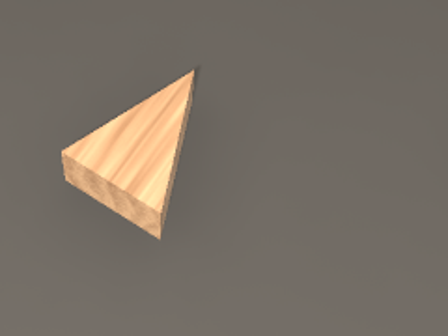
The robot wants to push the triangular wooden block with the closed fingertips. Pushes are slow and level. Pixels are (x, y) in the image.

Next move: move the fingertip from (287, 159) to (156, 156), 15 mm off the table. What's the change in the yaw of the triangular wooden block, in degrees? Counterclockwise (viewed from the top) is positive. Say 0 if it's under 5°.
0
